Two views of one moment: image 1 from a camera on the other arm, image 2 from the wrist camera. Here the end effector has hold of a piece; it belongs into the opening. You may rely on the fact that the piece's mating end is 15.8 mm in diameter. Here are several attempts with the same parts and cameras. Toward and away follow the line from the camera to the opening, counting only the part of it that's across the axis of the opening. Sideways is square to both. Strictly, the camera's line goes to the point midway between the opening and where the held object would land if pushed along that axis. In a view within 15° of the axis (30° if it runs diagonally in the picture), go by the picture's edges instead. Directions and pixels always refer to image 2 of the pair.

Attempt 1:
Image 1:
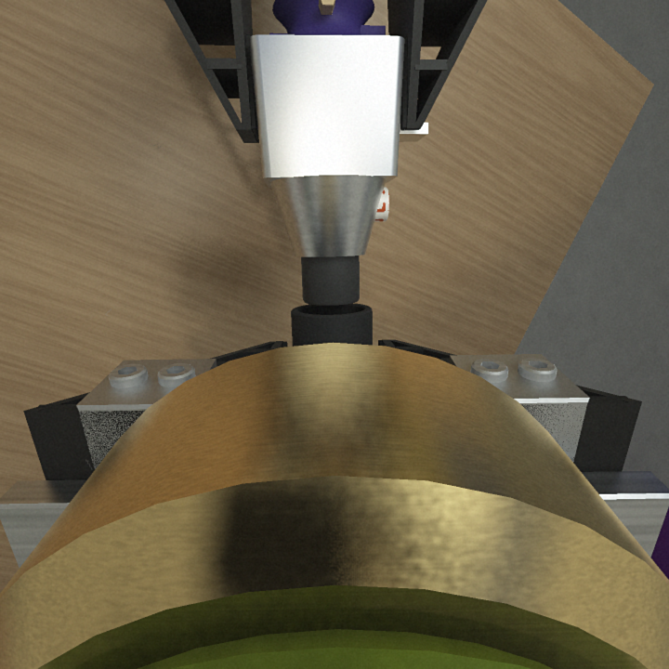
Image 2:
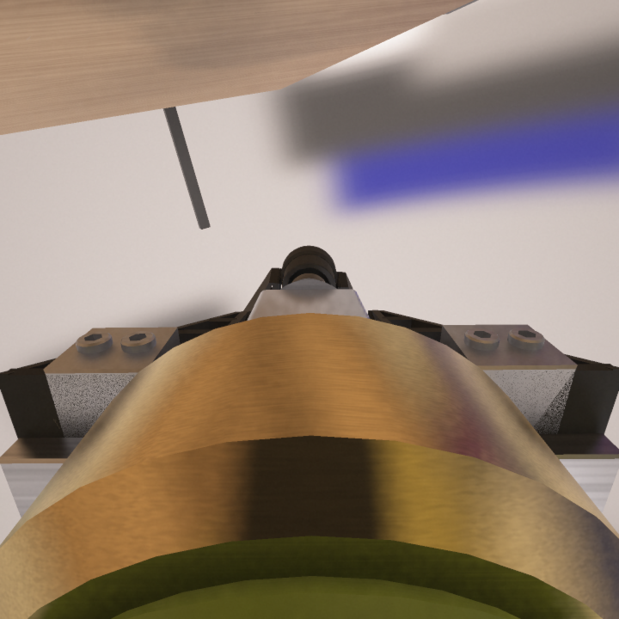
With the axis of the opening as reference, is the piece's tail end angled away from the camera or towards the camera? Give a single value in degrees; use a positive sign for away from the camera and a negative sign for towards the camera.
0
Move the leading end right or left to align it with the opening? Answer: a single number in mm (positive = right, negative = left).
0.0

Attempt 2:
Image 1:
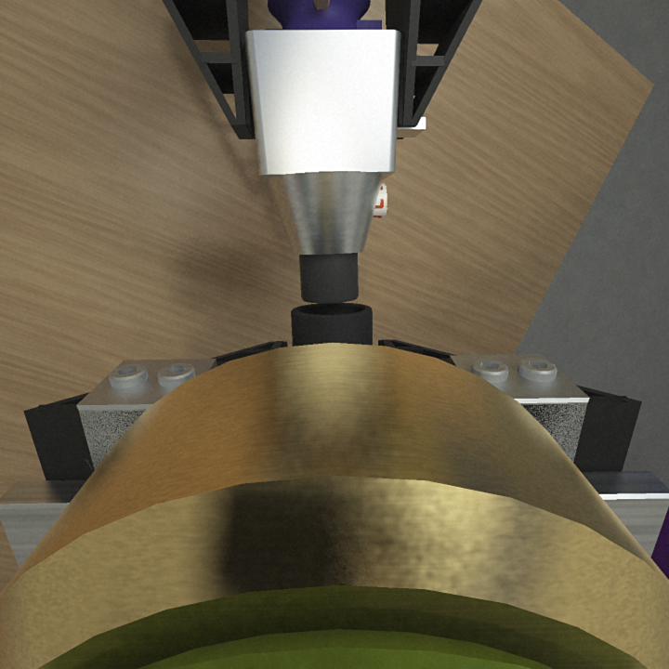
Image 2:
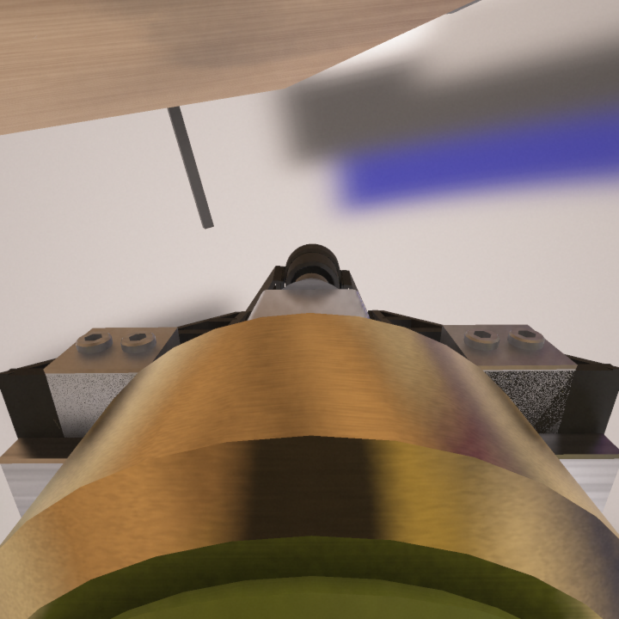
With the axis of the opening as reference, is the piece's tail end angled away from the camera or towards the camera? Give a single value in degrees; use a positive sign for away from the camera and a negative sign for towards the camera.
0
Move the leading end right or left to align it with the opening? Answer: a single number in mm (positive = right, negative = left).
0.4

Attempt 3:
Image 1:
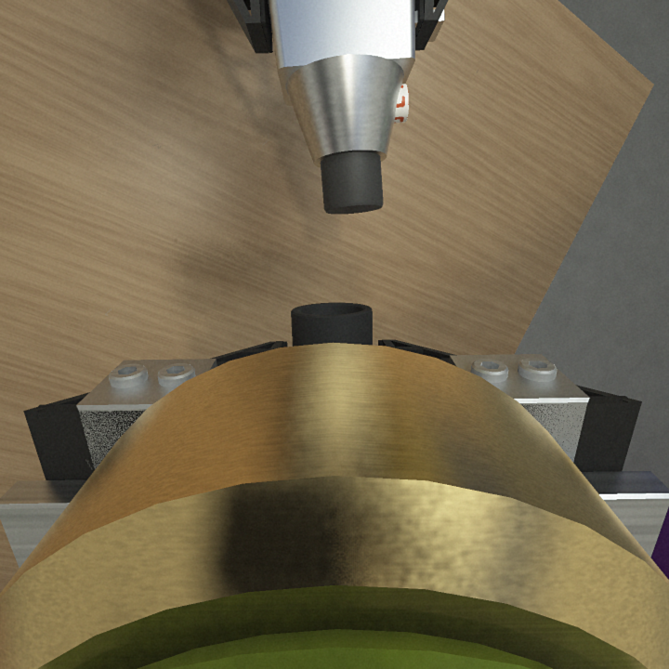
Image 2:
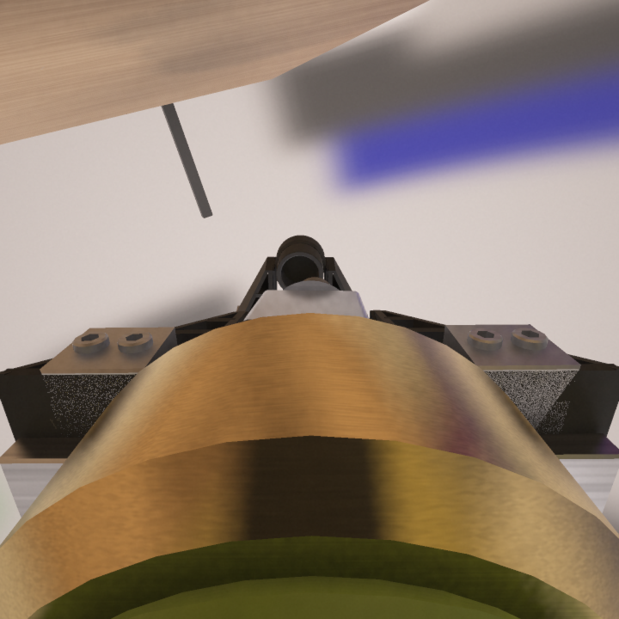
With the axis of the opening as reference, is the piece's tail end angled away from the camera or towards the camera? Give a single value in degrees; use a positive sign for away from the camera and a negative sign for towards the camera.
-5
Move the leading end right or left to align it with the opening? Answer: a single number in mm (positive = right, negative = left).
-6.7

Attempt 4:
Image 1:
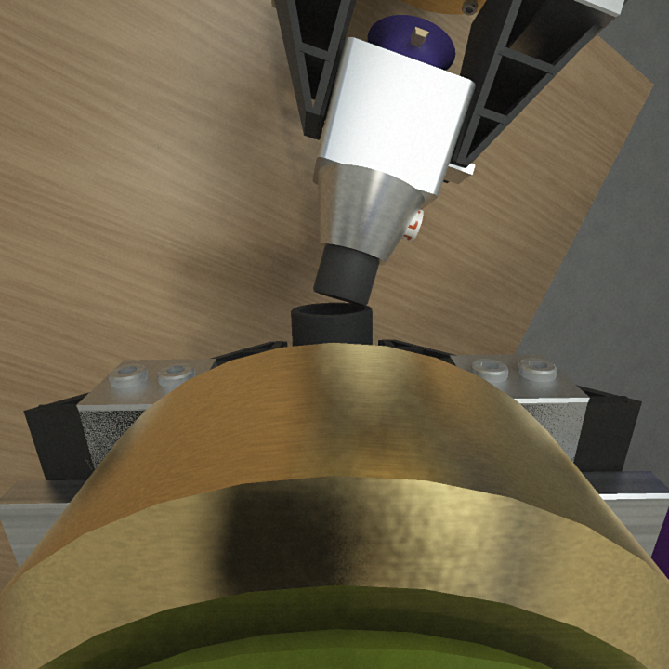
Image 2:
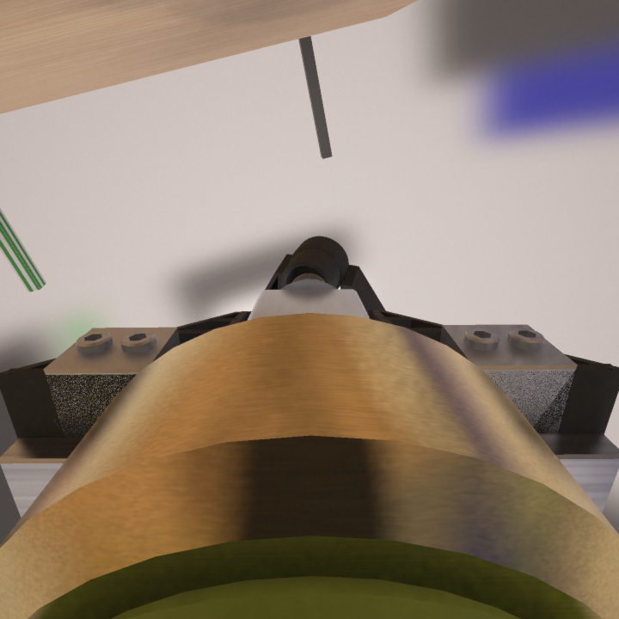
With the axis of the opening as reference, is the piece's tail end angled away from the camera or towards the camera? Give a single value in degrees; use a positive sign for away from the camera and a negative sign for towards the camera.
-18
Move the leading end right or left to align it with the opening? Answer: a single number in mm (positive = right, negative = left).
-2.2

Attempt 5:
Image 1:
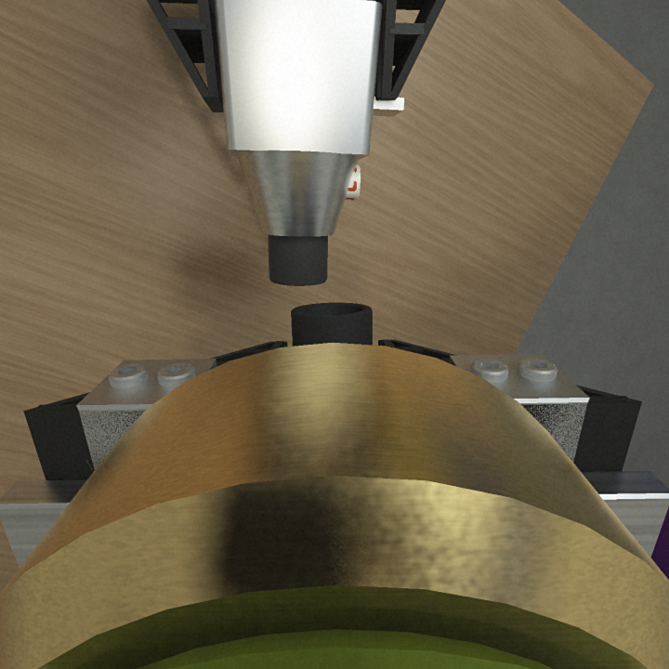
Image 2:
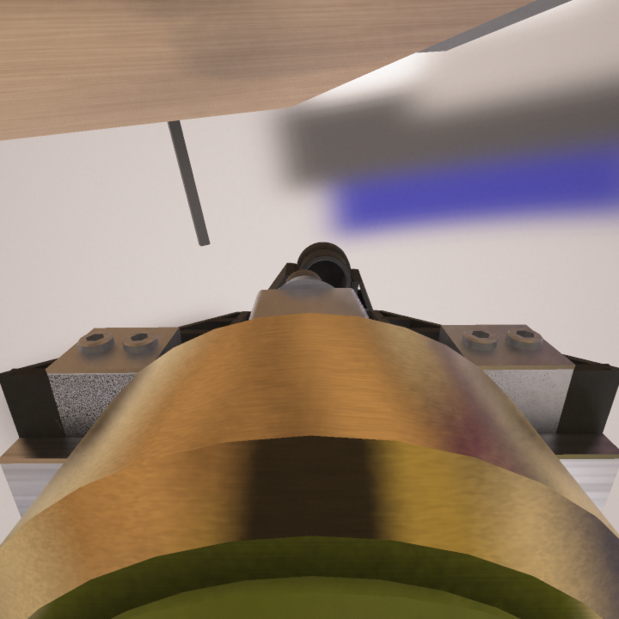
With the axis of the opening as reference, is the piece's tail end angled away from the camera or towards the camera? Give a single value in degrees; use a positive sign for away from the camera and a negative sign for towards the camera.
6
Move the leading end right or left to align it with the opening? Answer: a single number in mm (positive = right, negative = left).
8.9

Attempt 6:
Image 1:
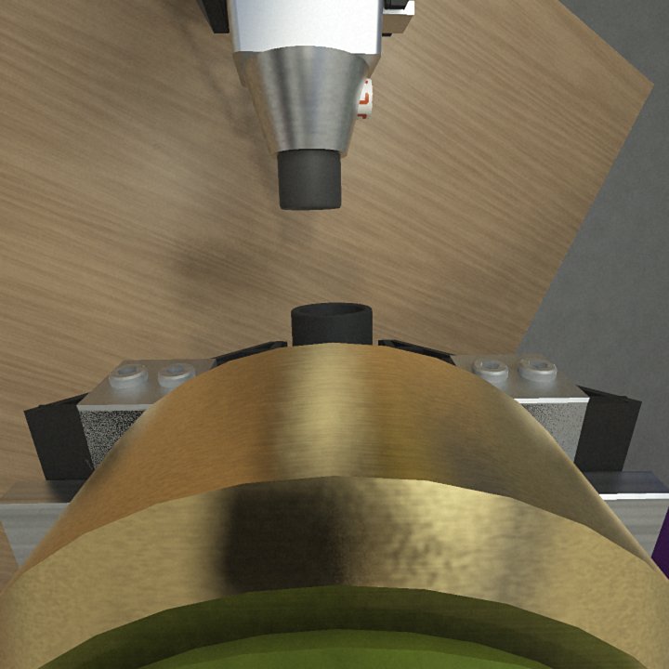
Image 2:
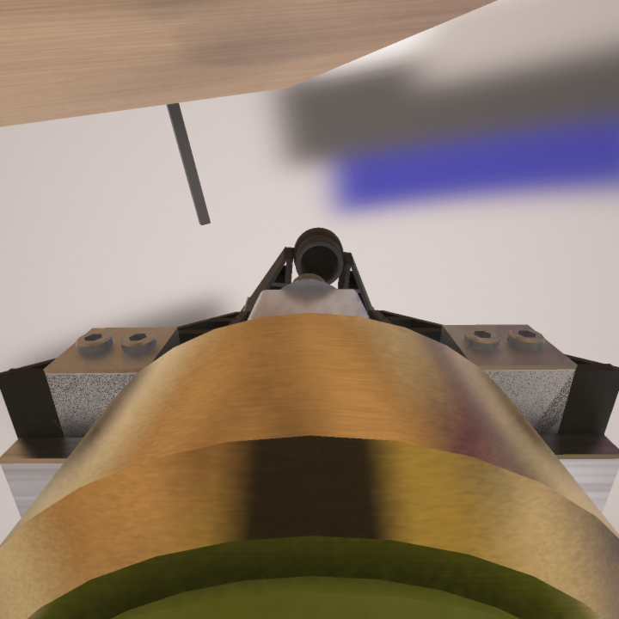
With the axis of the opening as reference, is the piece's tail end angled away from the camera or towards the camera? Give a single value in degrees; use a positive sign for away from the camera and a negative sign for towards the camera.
0
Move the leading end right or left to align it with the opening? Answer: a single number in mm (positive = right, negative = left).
5.1
